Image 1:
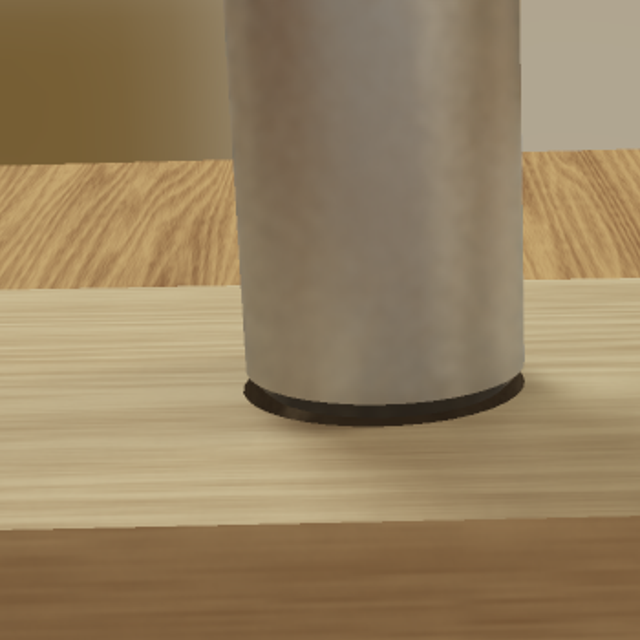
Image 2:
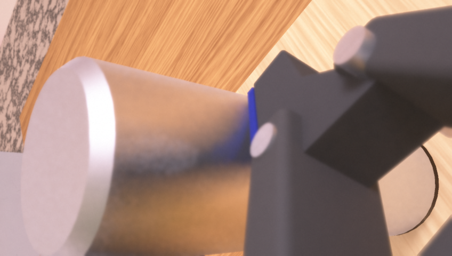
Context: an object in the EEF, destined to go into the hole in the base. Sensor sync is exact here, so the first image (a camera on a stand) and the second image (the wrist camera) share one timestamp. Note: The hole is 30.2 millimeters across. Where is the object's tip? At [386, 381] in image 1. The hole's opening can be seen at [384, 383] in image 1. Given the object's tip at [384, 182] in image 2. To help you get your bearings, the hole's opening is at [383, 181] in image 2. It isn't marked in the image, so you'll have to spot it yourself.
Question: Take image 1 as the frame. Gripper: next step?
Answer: It's lined up and straight, so slide it straight in.
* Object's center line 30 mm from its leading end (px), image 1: [375, 100]
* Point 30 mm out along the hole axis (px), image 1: [373, 102]
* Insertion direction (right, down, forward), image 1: [0.01, 0.93, 0.36]
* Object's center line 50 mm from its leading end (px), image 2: [264, 173]
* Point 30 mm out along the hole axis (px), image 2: [321, 177]
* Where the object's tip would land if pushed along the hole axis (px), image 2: [384, 182]
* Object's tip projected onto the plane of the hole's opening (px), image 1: [386, 383]
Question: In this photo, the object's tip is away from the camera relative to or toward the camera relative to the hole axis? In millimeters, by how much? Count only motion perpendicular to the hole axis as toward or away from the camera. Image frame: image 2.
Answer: Toward, 0.1 mm
